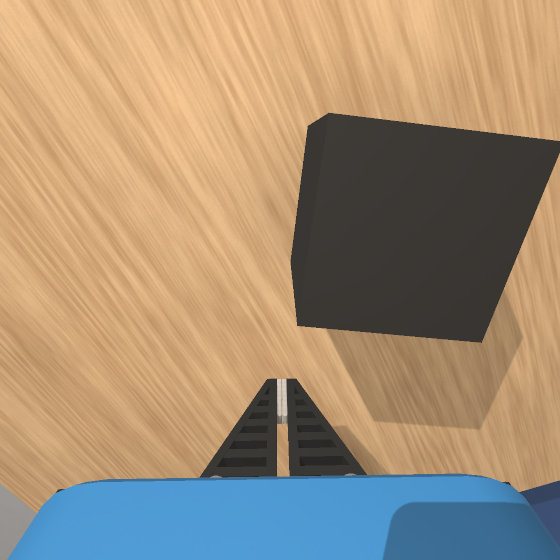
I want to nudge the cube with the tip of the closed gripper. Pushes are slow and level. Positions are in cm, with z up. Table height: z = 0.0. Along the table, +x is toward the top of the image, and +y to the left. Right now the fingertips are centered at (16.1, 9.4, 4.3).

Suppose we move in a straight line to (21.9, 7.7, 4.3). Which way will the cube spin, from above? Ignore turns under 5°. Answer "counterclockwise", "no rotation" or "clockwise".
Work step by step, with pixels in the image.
The push goes from (281, 383) to (325, 259).
In the image, it goes mostly up.
The center of mass is at (383, 220). Projected to the push's height, it's at (393, 227).
The push's line passes left of the center of mass.
Pushing up, left of the center of mass, turns it clockwise.
Answer: clockwise

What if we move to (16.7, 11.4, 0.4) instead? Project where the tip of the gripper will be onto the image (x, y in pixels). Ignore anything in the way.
(244, 325)

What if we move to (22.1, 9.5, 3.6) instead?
(278, 247)

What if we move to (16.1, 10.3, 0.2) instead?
(263, 333)

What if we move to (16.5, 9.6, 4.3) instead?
(276, 374)

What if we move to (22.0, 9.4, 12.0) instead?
(288, 417)
